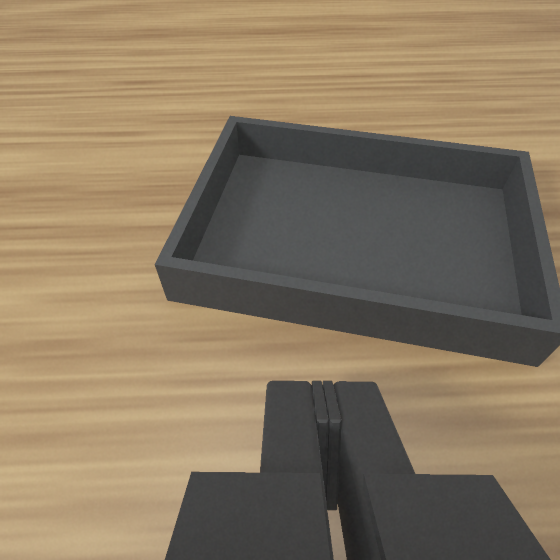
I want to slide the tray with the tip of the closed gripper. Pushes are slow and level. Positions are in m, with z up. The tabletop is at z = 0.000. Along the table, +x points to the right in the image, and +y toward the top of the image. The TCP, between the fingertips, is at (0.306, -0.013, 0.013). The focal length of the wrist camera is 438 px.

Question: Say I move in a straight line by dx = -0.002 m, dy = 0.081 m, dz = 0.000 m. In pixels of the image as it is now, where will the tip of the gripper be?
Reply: (302, 203)

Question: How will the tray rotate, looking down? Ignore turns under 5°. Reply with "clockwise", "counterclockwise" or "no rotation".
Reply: clockwise
